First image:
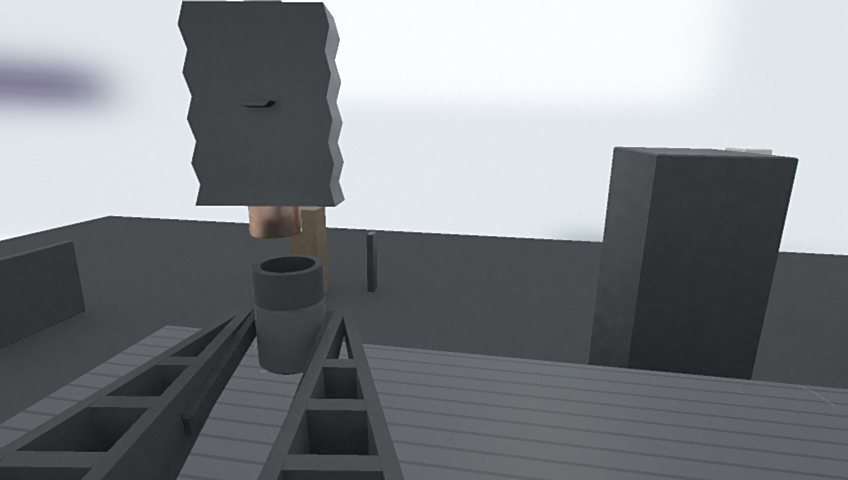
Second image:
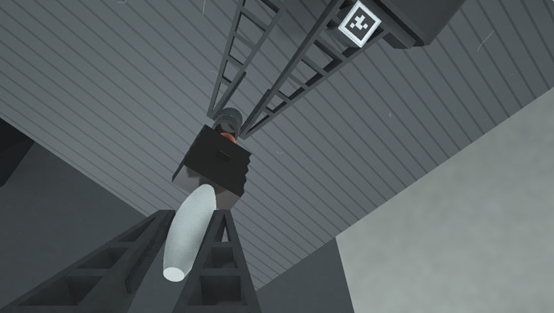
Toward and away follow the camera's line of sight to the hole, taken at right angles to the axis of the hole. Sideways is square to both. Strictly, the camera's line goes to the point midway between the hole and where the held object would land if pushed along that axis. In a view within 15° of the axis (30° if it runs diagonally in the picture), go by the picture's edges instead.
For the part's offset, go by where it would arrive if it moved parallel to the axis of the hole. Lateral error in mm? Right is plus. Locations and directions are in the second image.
2.3 mm
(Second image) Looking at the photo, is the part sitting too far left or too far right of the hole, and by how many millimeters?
Too far right, 2.3 mm
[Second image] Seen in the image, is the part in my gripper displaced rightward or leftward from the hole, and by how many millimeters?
Rightward, 2.3 mm
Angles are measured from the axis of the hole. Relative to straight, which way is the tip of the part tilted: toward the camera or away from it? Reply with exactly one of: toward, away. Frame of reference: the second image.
toward
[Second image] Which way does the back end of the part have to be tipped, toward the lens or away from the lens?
Toward the lens
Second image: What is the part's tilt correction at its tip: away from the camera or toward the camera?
The tip needs 2.6° away from the camera.
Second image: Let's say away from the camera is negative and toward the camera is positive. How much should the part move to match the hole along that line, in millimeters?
+1.9 mm
